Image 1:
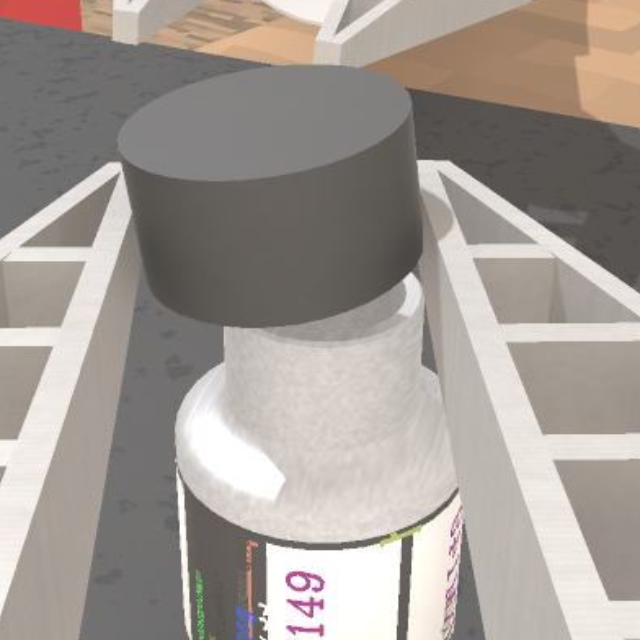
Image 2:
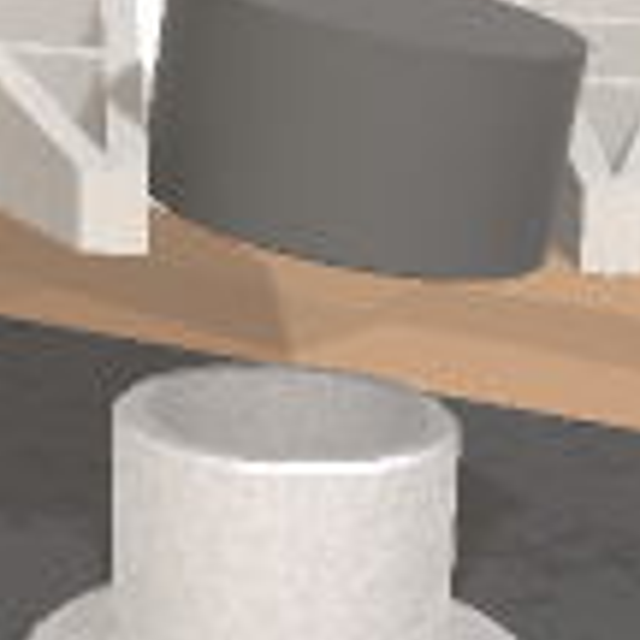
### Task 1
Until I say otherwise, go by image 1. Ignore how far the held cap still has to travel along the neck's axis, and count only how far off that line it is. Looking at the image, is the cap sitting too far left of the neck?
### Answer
Yes

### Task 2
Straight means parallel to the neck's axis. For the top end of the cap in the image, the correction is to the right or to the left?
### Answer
right

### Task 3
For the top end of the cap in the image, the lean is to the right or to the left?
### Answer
left

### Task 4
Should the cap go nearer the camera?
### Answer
No
